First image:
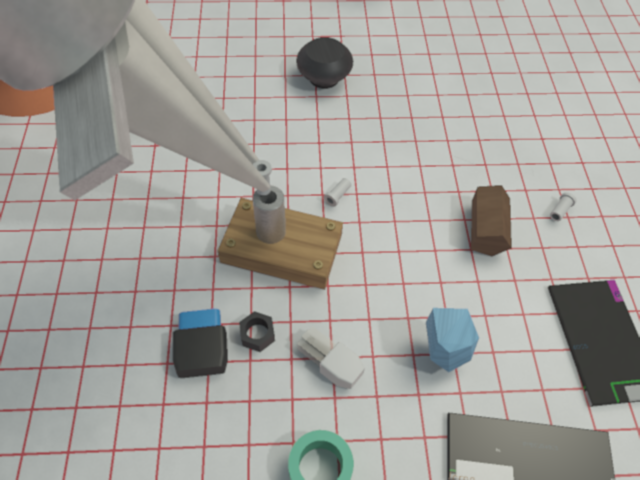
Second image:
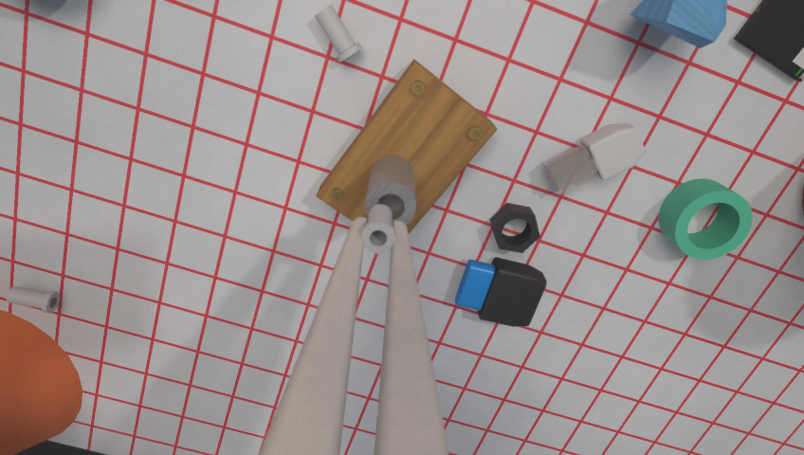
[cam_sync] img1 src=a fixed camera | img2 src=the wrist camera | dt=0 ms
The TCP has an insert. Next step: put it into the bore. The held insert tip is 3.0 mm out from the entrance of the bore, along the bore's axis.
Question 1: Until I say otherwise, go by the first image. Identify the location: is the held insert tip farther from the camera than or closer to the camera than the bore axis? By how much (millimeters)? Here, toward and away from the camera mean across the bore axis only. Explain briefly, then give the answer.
The first image: tip at (263, 189), bore at (268, 197)
The second image: tip at (380, 214), bore at (390, 207)
Let g be the gap along the axis, d the offset away from the first image's camera, and s the offset to the right in the first image
s ≈ -2.0 mm
In the first image it looks 3.7 mm out along the axis: 0.6 g + 0.8 d = 3.7
In the second image it looks -2.8 mm across the axis (right is positive): -0.98 d + 0.21 s = -2.8
Solving: g = 2.9 mm, d = 2.4 mm
Final answer: Farther, 2.4 mm

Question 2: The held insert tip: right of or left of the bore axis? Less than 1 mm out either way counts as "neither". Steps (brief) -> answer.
Tip at (263, 189), bore at (268, 197)
Gap along the axis ≈ 3.0 mm
Pushed straight in, it lands at (263, 193)
Its miss has a component of 4.1 px left
Scale that way ≈ 2.1 px/mm
Offset = 4.1 / 2.1 = 2.0 mm
Final answer: Left

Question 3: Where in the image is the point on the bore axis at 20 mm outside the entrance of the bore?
(266, 170)

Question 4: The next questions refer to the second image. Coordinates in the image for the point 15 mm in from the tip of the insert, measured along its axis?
(378, 236)

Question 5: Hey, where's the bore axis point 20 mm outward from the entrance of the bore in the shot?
(389, 235)

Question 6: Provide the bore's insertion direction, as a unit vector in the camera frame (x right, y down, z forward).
[0.00, -0.40, 0.92]

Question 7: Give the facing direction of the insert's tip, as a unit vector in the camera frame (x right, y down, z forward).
[0.00, -0.40, 0.92]

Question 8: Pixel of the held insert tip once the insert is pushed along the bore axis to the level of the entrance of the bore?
(381, 211)

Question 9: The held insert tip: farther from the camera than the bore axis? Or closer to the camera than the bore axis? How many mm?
Farther, 1.5 mm

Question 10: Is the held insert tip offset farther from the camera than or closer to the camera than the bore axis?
Farther

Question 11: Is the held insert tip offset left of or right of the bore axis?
Left

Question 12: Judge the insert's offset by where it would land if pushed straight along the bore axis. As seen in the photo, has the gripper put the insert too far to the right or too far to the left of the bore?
It has put it too far to the left.
